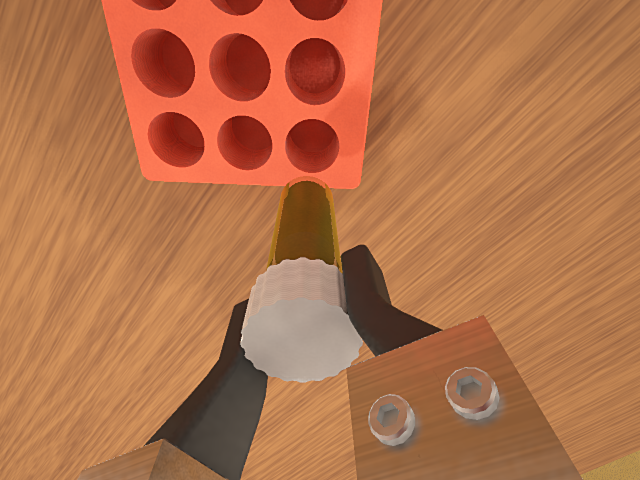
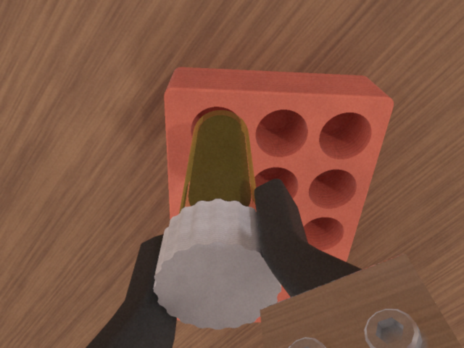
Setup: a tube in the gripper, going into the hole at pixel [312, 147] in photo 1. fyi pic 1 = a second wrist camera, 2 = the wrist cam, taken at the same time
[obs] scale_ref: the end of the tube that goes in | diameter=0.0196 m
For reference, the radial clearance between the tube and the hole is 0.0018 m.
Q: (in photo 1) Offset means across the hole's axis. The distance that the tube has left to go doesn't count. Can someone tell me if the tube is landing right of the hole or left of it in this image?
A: It's landing left of it.
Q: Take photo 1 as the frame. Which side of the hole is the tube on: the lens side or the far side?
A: the far side
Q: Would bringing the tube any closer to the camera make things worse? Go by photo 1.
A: No
